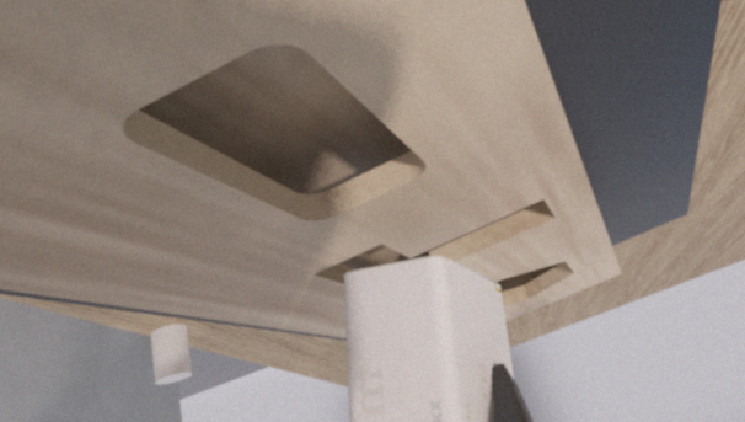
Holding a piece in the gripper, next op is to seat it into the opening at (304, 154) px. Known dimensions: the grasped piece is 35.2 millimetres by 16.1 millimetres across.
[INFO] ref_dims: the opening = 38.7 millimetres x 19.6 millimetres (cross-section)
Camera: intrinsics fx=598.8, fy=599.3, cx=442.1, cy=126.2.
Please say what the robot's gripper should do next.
Swing the piece's tail end 12° right and 5° toward the camera, pivoting on its leading end. Shift the piece 11.8 mm left and 38.7 mm toward the camera. Then slide it straight in.

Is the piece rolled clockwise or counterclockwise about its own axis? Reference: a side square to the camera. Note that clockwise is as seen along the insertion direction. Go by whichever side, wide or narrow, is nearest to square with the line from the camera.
counterclockwise

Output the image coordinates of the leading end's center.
[431, 279]

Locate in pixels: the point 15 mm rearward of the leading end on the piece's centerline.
[440, 374]

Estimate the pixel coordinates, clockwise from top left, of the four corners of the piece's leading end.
[338, 272], [440, 253], [502, 284], [424, 298]

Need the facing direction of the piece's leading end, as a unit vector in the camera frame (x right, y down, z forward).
[-0.11, -0.90, 0.41]

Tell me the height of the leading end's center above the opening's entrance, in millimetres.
8.5

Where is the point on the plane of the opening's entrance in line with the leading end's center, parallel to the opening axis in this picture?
[416, 234]
